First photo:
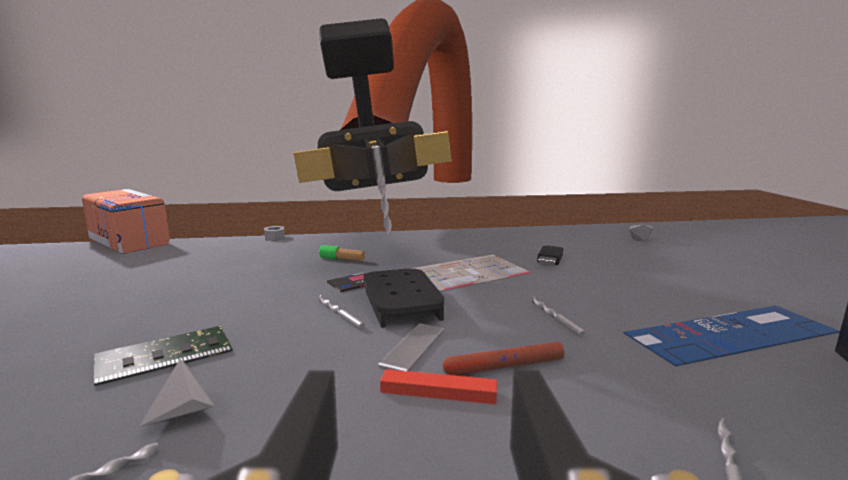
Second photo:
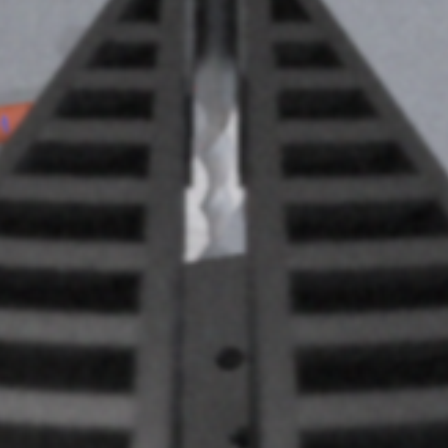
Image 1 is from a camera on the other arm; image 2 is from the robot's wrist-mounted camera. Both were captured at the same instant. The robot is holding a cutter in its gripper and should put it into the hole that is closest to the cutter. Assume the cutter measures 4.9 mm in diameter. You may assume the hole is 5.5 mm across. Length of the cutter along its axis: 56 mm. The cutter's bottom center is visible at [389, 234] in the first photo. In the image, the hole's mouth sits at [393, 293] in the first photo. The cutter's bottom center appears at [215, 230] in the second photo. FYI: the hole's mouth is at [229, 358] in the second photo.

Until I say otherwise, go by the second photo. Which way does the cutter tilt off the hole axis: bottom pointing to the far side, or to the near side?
Far side

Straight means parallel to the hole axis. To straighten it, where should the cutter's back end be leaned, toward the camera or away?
It should be leaned away from the camera.

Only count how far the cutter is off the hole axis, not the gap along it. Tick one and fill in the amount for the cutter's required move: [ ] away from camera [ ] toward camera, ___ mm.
Away from camera, 0.9 mm

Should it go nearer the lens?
No

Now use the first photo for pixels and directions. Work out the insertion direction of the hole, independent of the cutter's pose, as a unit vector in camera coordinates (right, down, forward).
[0.00, 0.96, 0.28]

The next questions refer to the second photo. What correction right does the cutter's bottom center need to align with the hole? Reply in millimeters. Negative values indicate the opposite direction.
-2.4

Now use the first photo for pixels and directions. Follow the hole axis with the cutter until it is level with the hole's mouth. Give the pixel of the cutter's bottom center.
[390, 293]

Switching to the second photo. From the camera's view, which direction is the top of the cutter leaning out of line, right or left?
Right

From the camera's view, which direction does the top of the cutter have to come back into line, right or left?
Left

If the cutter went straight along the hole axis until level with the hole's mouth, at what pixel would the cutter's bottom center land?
[243, 359]

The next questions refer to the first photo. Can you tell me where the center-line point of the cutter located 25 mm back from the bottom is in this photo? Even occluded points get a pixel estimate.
[383, 195]

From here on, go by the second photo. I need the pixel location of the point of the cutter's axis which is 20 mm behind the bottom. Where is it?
[215, 149]

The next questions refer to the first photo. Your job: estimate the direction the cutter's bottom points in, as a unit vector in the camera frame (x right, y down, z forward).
[0.13, 0.96, 0.23]

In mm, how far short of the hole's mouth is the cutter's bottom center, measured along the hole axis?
40.6 mm
